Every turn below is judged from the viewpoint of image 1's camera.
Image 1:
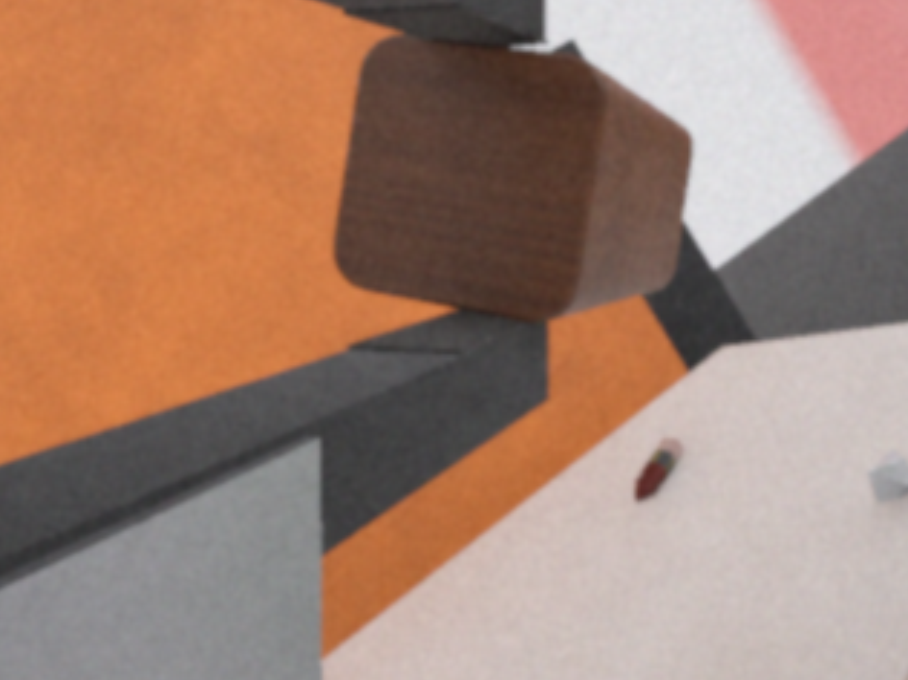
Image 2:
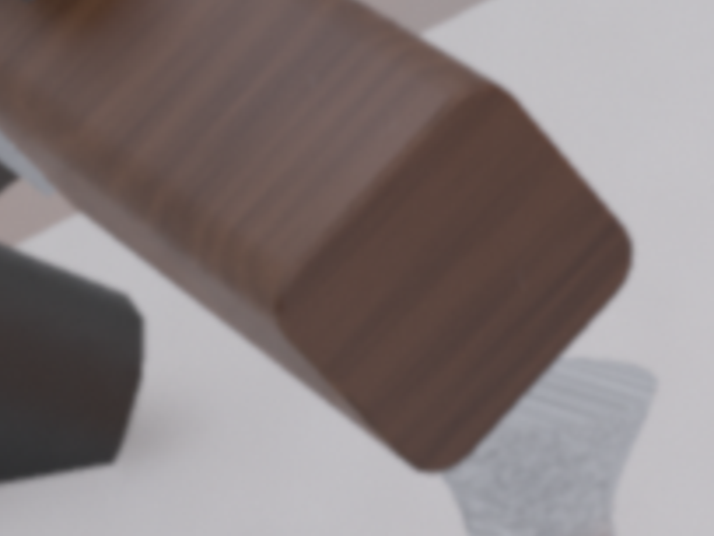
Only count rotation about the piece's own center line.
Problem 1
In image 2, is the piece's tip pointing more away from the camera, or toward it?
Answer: Toward
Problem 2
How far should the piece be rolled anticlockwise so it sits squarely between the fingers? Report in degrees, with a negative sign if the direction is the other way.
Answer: +8.8
